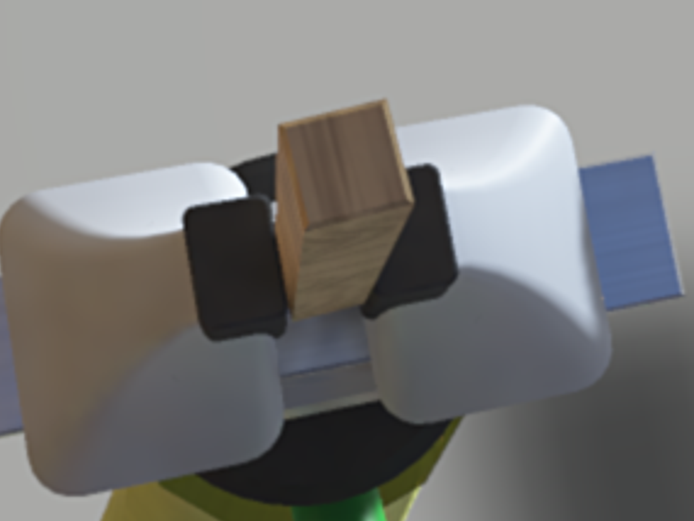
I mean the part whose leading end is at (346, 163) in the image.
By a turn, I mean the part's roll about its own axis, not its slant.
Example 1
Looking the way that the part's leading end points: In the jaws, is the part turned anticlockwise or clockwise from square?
Clockwise
